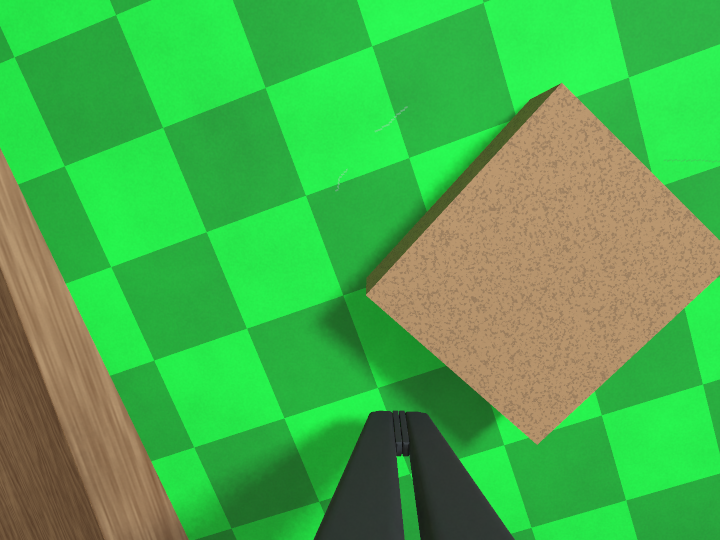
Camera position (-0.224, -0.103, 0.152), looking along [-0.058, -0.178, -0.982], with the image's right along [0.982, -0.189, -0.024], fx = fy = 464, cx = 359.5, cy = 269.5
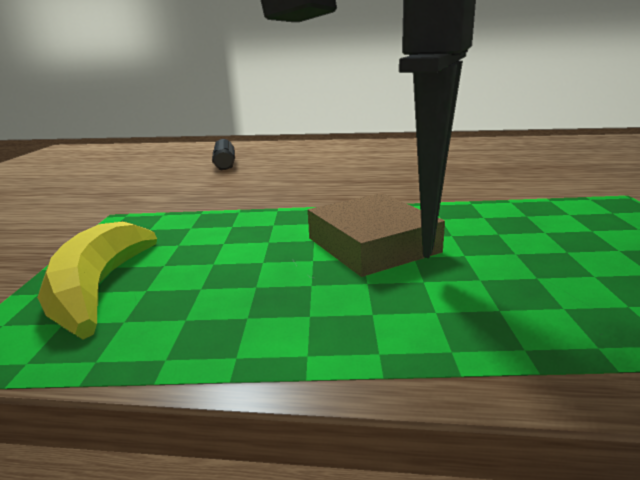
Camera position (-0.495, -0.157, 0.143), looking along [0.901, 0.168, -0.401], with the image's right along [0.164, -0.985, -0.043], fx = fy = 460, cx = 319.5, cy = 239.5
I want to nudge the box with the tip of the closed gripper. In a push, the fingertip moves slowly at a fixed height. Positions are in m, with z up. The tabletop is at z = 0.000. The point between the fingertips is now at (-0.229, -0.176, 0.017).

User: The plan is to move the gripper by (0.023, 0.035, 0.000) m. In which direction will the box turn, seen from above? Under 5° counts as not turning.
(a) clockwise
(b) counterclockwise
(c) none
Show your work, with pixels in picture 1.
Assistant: The push goes from (398, 416) to (453, 297).
In picture 1, it goes mostly up.
The center of mass is at (533, 269). Projected to the push's height, it's at (539, 272).
The push's line passes left of the center of mass.
Pushing up, left of the center of mass, turns it clockwise.
Answer: a
